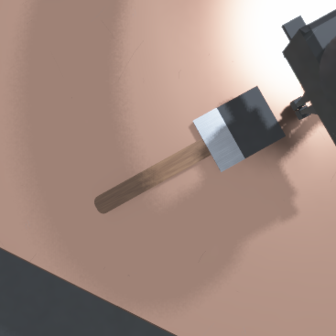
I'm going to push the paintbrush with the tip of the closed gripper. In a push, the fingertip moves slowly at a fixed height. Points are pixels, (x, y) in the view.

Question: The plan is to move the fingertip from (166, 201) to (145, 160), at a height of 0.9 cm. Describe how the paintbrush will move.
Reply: It slides, and turns clockwise by about 20° (seen from above).

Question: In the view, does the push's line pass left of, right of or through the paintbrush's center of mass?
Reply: Left of it

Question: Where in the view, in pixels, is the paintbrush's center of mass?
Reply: (206, 146)
